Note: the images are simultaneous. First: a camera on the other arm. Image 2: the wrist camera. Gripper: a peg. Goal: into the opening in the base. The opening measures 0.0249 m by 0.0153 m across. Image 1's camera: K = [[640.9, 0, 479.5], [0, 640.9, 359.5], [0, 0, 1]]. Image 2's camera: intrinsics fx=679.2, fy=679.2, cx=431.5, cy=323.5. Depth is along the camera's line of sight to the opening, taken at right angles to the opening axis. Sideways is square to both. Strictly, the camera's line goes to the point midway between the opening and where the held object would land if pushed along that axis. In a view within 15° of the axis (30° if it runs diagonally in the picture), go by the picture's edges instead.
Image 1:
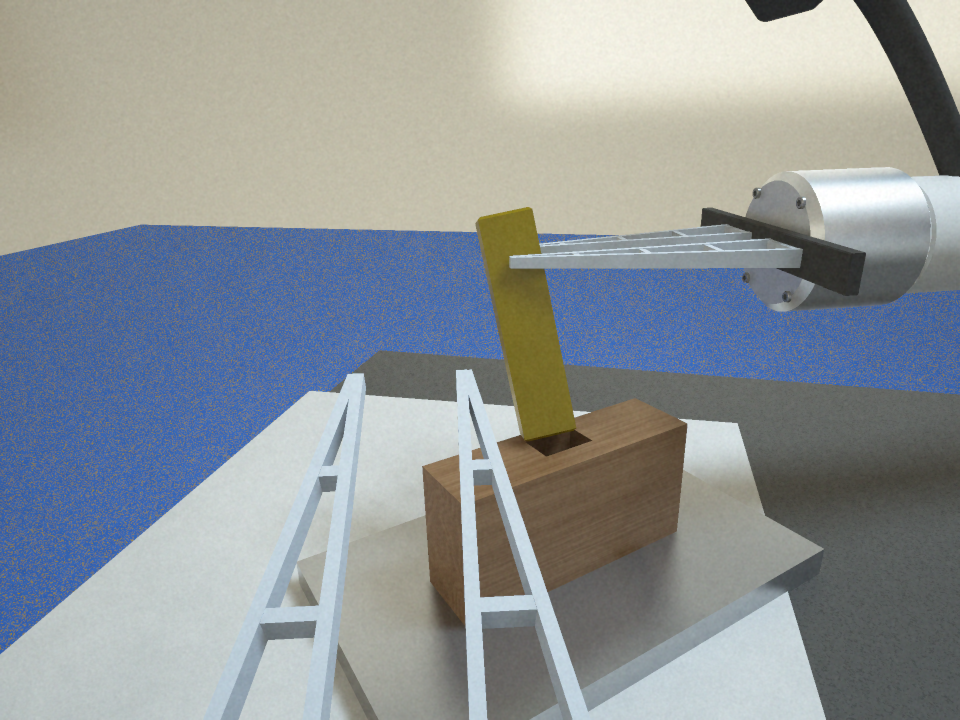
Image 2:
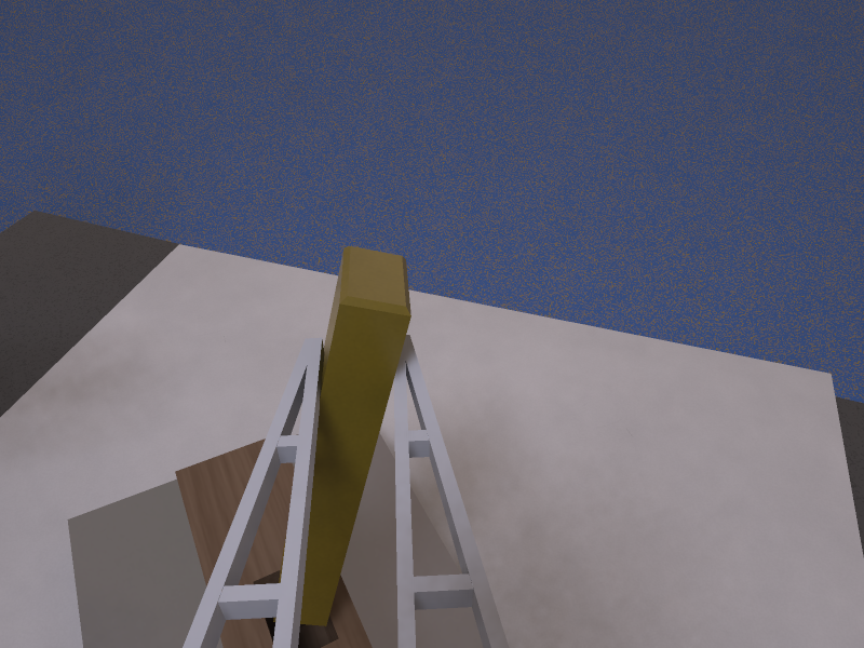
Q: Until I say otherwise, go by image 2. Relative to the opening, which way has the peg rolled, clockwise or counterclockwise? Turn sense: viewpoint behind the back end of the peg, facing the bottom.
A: Clockwise
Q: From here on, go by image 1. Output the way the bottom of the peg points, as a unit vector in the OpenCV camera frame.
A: [0.21, 0.97, 0.13]
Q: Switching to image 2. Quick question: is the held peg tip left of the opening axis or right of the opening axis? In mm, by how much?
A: Right, 3.6 mm
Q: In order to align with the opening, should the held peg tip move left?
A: Yes
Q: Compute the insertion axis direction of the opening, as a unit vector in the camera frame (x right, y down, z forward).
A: [0.00, 0.75, 0.66]
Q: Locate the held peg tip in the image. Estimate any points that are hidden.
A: [303, 587]
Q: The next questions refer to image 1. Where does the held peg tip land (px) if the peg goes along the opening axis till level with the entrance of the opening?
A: [548, 439]
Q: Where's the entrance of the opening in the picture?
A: [558, 441]
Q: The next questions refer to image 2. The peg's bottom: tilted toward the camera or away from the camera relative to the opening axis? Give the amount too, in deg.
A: Toward, 3.9°
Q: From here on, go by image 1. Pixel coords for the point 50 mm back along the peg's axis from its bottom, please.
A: [524, 321]
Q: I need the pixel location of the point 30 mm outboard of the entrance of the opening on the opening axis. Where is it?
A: [560, 377]
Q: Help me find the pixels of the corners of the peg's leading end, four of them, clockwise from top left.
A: [523, 435], [567, 425], [573, 430], [527, 441]
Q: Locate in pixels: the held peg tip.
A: [548, 433]
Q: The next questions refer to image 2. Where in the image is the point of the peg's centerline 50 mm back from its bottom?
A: [335, 449]
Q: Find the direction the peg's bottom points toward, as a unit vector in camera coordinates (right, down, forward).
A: [-0.24, 0.83, 0.51]
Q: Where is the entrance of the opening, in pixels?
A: [294, 609]
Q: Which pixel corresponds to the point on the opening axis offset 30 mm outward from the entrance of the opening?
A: [277, 548]
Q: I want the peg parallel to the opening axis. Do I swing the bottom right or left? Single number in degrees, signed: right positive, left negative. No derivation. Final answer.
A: +16.8
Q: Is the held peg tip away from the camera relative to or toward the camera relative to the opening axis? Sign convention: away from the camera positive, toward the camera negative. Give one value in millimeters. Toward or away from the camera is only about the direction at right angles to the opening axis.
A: +3.3
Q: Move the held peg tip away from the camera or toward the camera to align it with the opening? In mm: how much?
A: Toward, 3.3 mm
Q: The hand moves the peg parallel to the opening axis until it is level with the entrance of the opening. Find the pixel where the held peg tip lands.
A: [304, 593]
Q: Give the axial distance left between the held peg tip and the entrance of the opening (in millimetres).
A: 3.1 mm
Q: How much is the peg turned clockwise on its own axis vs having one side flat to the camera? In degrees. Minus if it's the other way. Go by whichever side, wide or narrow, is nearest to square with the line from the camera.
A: -6.5
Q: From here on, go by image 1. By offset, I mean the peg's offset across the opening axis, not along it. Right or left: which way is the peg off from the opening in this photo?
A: It's off to the left.
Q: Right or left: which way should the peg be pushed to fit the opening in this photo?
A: It should be pushed to the right.
